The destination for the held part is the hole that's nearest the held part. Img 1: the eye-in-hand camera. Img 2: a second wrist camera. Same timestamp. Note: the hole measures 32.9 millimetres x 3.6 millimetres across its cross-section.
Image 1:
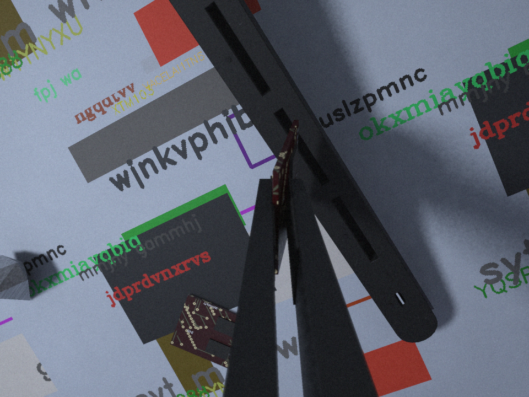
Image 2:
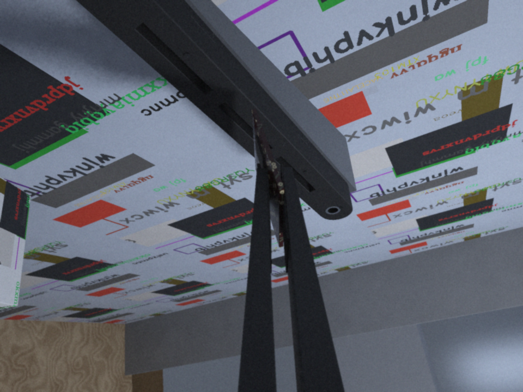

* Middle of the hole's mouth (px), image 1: (302,148)
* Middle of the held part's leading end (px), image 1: (295,163)
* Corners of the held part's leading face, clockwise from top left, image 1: (294,119), (298,119), (296,202), (291,202)
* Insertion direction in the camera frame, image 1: [0.00, -0.37, 0.93]
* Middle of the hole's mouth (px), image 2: (247,128)
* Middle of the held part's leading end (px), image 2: (255,140)
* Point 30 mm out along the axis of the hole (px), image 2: (247,187)
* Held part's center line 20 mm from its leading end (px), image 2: (267,176)
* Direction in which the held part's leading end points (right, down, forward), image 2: [-0.21, -0.73, 0.65]
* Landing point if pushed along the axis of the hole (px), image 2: (255,123)
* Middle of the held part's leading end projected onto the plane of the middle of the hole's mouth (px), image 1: (293,155)
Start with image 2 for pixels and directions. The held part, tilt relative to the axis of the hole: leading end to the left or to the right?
Left
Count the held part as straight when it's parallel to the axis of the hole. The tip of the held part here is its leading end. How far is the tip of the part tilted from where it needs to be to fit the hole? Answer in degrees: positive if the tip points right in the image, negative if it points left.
-11°
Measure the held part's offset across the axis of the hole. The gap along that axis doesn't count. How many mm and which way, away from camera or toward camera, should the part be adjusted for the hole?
2.8 mm away from the camera.
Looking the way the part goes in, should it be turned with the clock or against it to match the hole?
Against it
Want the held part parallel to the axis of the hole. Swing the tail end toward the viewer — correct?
No
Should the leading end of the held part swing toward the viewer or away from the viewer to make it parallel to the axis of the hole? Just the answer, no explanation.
Toward
